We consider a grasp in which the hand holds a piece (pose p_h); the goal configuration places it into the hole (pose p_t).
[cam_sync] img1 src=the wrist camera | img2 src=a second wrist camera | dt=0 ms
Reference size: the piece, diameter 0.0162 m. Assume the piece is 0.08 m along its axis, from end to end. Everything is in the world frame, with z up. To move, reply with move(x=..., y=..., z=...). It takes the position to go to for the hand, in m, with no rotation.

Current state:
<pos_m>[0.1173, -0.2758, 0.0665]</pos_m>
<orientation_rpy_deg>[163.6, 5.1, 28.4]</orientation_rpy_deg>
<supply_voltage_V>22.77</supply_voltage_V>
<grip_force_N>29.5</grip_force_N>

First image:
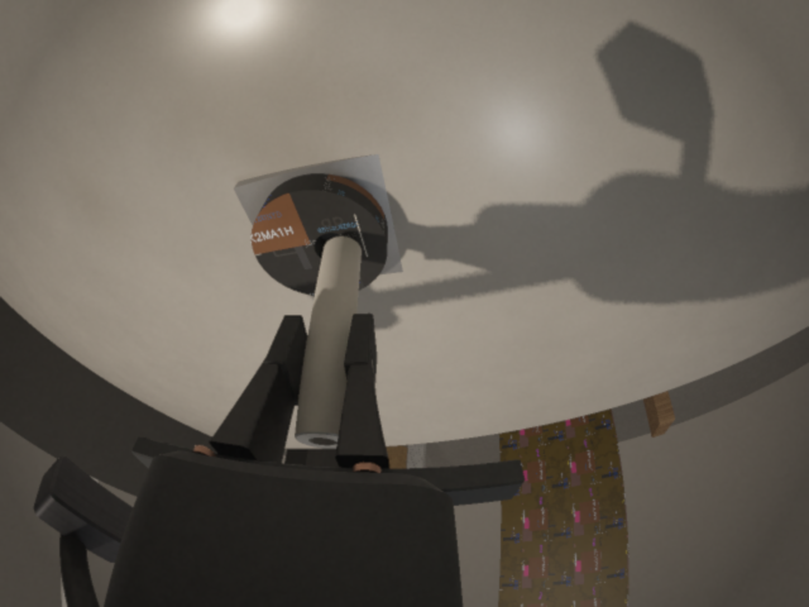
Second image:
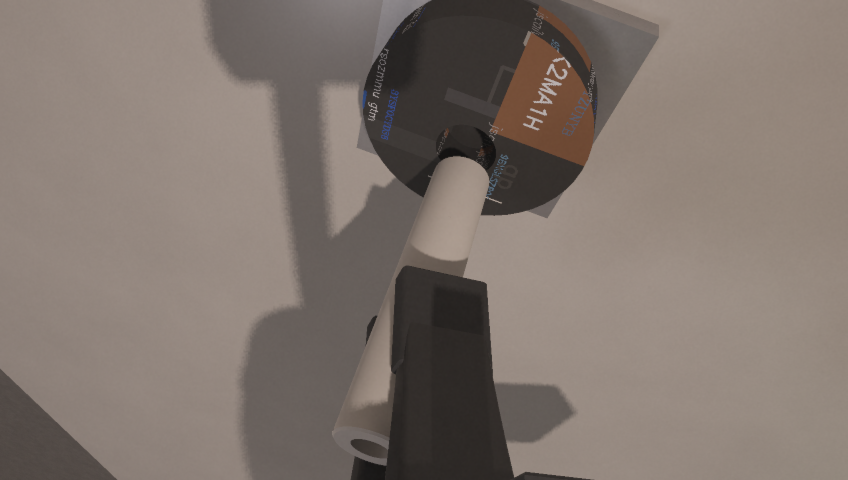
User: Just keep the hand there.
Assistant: move(x=0.1173, y=-0.2758, z=0.0665)
